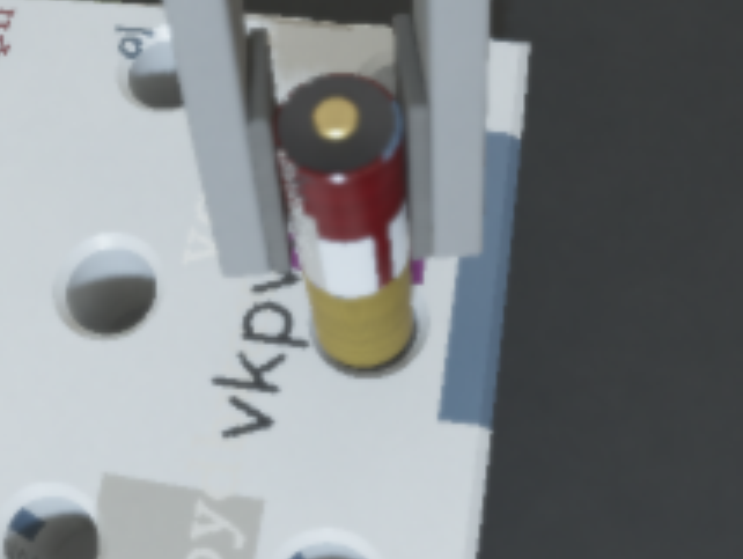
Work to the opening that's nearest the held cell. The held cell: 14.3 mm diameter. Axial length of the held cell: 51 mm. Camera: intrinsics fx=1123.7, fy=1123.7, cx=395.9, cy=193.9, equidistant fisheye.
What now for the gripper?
Swing the held cell's back end 4° towards the camera, pivoting on its lower end. Shift the held cell 0.7 mm right and 1.3 mm away from the camera. Then slide it straight in.
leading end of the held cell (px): (364, 322)
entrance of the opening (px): (368, 321)
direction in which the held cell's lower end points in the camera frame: [0.03, 0.53, 0.85]
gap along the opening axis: 2.9 mm
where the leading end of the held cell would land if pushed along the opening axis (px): (364, 329)
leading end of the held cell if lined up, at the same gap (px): (368, 314)
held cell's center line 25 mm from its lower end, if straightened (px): (357, 250)
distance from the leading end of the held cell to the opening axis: 1.5 mm
